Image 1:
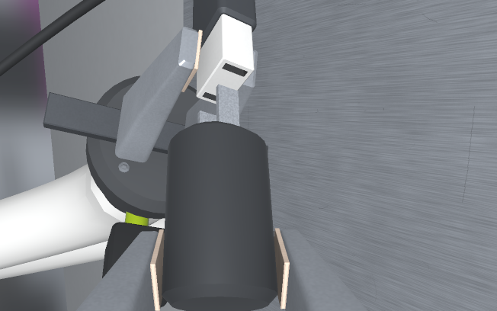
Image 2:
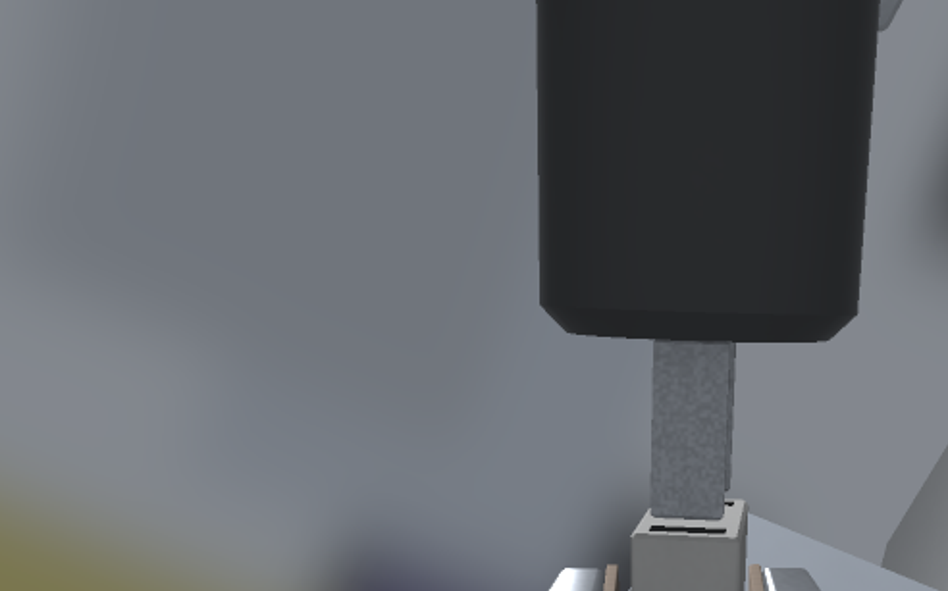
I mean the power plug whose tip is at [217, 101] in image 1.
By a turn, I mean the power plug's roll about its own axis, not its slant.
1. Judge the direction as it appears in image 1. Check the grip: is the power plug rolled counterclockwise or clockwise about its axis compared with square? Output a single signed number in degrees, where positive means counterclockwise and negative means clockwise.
-27
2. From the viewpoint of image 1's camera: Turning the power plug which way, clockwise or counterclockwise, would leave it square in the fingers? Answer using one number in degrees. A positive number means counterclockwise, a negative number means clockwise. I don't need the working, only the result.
27
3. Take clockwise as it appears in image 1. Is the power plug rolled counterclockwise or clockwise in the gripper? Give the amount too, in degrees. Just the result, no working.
clockwise, 27°
